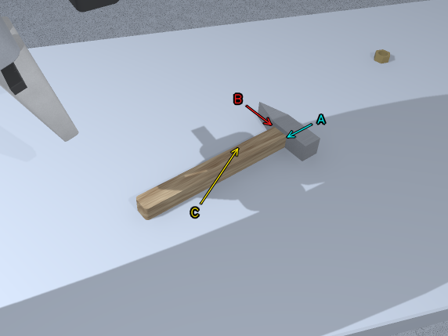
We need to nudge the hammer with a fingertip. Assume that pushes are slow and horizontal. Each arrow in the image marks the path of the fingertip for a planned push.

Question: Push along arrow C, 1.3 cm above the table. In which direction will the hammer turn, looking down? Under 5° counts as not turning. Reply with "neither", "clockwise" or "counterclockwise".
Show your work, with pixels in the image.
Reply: The push goes from (200, 203) to (237, 148).
In the image, it goes mostly up.
The center of mass is at (280, 137).
The push's line passes left of the center of mass.
Pushing up, left of the center of mass, turns it clockwise.
Answer: clockwise
